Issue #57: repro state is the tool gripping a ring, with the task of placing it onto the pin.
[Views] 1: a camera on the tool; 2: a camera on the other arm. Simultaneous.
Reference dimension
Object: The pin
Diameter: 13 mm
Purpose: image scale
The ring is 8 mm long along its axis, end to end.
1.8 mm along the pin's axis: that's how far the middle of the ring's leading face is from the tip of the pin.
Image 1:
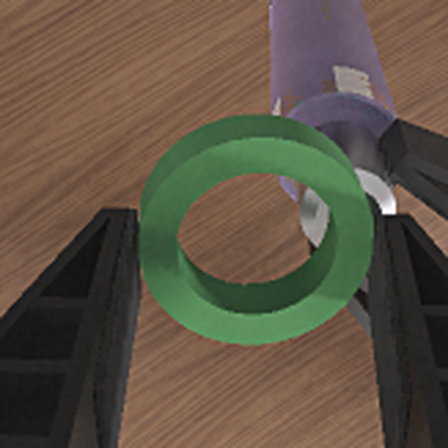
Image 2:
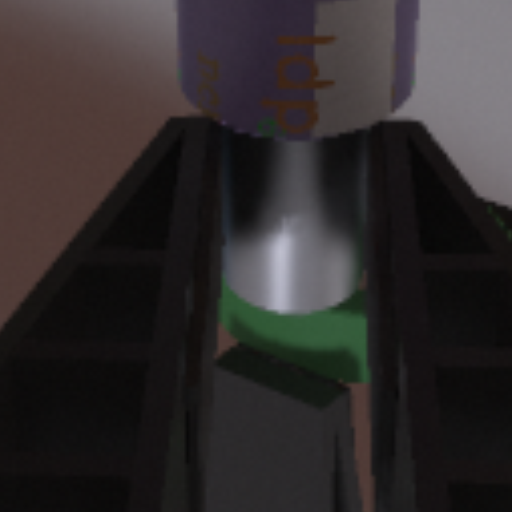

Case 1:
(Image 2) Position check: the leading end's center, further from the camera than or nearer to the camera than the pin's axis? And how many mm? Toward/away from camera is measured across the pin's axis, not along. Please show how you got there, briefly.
Image 2: leading end at [365, 234], pin at [293, 286]
Image 1: leading end at [251, 217], pin at [349, 219]
Let g be the gap along the axis, d the offset away from image 2's camera, and s the offset to the right in image 2
s ≈ 6.7 mm
In image 2 it looks -5.2 mm out along the axis: 0.79 g - 0.61 d + 0.02 s = -5.2
In image 1 it looks -12.4 mm across the axis (right is positive): -0.7 d - 0.72 s = -12.4
Solving: g = 1.6 mm, d = 10.8 mm
=> 10.8 mm further
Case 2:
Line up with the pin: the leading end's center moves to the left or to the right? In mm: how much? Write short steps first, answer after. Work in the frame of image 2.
Leading end at [365, 234], pin at [293, 286]
Gap along the axis ≈ 1.8 mm
Pushed straight on, it lands at [365, 219]
Its miss has a component of 70.3 px to the right
Scale that way ≈ 10.52 px/mm
Offset = 70.3 / 10.52 = 6.7 mm
=> 6.7 mm left
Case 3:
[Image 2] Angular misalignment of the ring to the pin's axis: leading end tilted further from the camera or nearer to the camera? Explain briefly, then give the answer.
Leading end at [365, 234]
10 mm back along its center line: [359, 320]
If it were straight, that would be at [361, 314]
The difference has a component of 6.9 px nearer to the camera
At about 6.15 px/mm, that's 6.9 / 6.15 = 1.1 mm
Its rear end leans asin(1.1 / 10) = 6° that way, so its leading end points further from the camera
=> further
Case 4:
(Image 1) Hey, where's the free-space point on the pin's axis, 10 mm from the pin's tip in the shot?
[354, 254]
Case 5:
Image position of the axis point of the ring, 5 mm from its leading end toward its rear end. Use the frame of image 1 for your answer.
[255, 236]
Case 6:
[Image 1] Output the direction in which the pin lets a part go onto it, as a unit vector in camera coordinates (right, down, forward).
[0.02, -0.49, 0.87]
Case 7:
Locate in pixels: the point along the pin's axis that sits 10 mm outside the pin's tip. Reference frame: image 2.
[291, 368]
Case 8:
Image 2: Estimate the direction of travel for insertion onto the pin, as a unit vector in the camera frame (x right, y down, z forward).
[0.00, -0.82, -0.58]
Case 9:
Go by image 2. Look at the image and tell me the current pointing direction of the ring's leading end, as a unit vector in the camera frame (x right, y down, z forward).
[0.03, -0.88, -0.48]
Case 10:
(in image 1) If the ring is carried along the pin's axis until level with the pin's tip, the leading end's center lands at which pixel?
[251, 211]
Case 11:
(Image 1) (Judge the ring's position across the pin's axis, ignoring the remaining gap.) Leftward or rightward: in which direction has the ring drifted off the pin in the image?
Leftward
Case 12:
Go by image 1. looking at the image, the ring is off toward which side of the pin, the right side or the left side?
the left side
